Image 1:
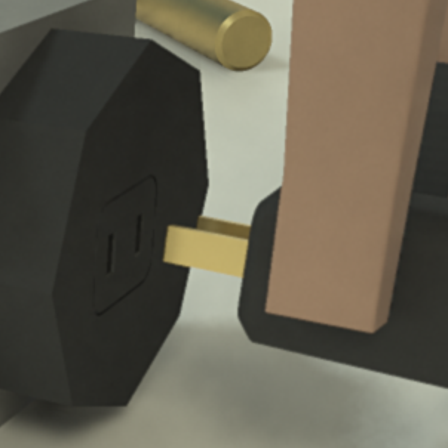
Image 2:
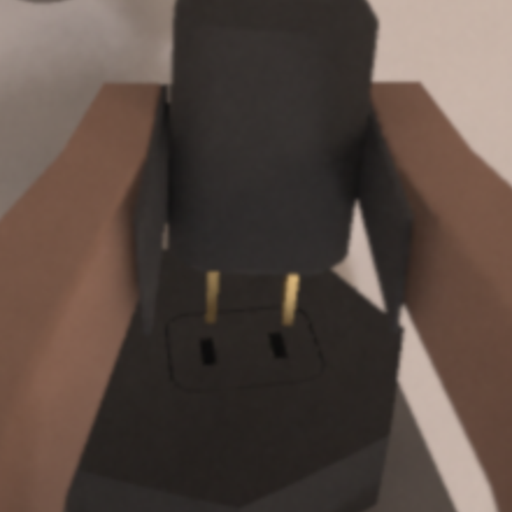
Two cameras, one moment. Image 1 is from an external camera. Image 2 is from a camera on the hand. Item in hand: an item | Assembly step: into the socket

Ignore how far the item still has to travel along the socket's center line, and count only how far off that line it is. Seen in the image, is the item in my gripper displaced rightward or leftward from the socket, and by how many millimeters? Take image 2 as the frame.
Rightward, 0.9 mm
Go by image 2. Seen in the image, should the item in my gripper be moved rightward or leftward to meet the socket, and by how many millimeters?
Leftward, 0.9 mm
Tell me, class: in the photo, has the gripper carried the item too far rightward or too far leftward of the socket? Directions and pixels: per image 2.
It has carried it too far rightward.
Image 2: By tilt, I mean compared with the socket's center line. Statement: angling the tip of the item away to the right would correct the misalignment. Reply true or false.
true
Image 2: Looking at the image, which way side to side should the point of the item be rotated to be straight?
Right
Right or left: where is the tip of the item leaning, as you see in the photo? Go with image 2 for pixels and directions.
left
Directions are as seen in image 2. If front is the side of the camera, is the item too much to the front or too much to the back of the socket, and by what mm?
Too much to the front, 3.3 mm.
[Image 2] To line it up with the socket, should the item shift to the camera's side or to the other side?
the other side
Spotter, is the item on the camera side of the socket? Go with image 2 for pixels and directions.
Yes
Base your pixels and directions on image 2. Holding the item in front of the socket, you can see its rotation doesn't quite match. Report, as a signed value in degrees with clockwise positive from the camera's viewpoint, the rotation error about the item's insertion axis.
+7.7 degrees
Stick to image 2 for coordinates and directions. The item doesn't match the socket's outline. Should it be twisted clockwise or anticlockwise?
anticlockwise
